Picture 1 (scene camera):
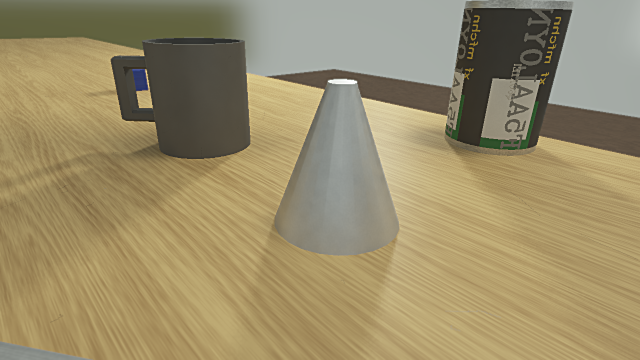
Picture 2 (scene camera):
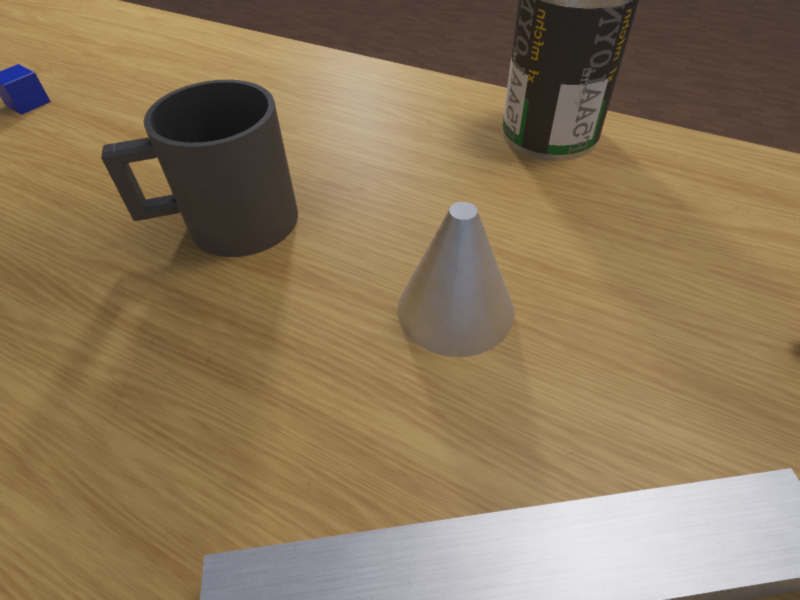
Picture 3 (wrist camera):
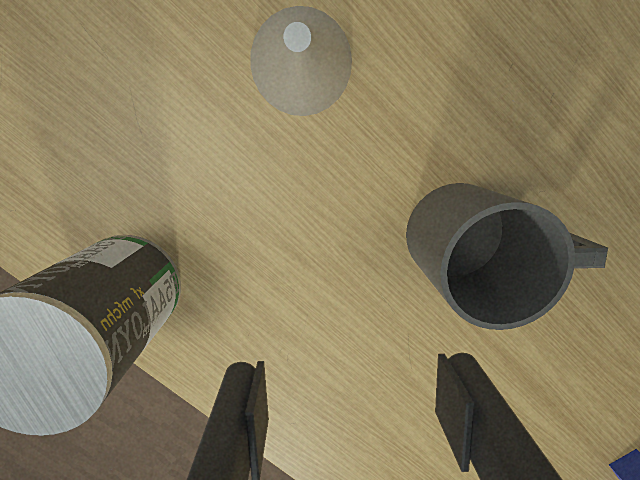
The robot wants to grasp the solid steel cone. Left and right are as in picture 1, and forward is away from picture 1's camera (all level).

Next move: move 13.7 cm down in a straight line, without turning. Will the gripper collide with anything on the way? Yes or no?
No
